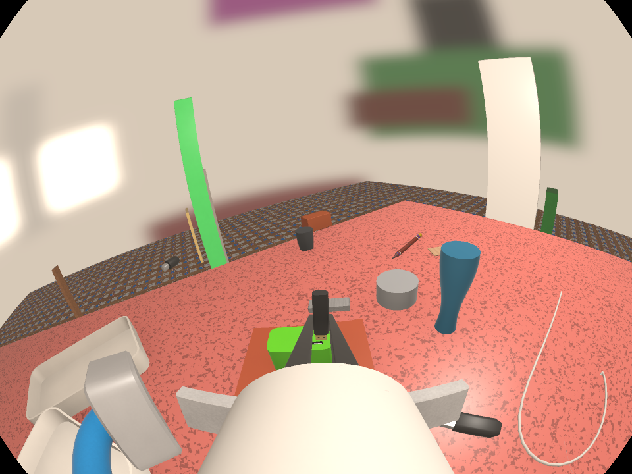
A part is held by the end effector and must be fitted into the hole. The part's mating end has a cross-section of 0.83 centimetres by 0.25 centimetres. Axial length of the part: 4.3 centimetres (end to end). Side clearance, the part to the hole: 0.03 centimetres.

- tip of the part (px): [321, 339]
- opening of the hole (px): [317, 342]
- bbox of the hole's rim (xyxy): [311, 341, 323, 344]
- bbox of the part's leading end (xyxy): [315, 337, 326, 340]
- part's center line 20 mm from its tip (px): [320, 319]
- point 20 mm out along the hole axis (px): [313, 323]
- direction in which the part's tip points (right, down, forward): [0.03, 0.93, 0.38]
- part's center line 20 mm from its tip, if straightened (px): [317, 319]

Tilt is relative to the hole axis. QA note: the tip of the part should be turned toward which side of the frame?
Right

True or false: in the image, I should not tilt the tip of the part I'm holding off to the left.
True

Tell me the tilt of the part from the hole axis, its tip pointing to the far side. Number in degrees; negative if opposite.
1

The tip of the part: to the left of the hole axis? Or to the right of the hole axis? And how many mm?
3 mm right

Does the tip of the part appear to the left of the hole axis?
no

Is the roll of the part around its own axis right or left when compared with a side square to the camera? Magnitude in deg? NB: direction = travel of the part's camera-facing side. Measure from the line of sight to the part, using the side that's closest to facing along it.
Can't tell exactly from this view: probably between 5° left and 24° right. A closer look or another angle would help.

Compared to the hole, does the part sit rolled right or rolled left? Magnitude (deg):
Hard to tell from this view: somewhere between 16° left and 14° right. A closer look or another angle would help.
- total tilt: 6°
